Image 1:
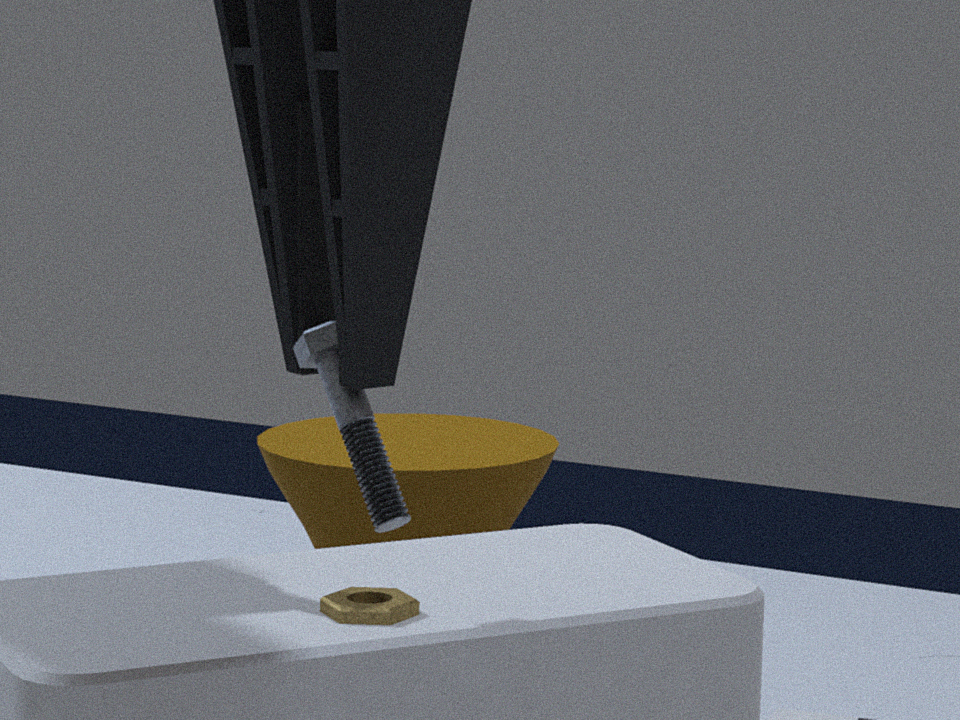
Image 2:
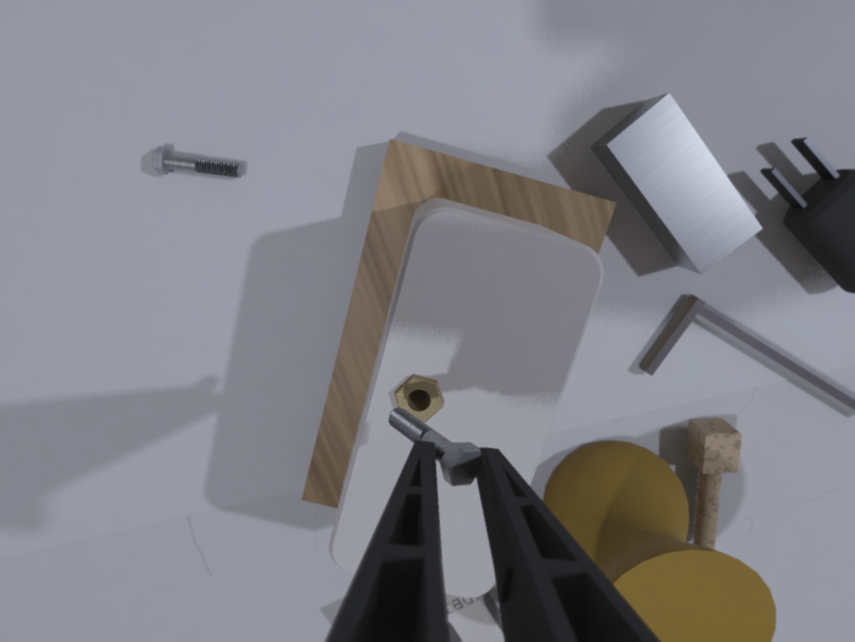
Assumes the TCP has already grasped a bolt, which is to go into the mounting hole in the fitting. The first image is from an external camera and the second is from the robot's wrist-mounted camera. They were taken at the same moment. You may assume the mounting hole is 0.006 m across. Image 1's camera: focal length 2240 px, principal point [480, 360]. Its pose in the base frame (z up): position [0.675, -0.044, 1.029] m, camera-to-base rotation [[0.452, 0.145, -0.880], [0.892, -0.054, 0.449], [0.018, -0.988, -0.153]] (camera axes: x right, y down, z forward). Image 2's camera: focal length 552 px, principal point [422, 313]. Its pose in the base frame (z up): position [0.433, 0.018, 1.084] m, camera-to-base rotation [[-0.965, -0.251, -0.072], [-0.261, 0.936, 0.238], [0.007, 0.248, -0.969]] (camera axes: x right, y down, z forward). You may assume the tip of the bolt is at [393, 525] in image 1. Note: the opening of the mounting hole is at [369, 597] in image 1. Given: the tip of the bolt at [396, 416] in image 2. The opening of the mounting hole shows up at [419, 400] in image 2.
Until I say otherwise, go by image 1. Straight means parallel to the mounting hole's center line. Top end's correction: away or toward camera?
toward

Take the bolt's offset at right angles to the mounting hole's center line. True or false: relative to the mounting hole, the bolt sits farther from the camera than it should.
False

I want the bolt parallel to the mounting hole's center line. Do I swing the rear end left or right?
right

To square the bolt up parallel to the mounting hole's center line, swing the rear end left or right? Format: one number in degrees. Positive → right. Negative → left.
19.8

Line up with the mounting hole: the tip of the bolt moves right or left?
left
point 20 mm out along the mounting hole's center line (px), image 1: [371, 445]
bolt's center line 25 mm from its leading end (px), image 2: [460, 463]
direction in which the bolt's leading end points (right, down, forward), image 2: [-0.54, -0.21, 0.81]
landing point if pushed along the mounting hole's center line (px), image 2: [398, 398]
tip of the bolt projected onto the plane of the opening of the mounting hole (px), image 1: [392, 606]
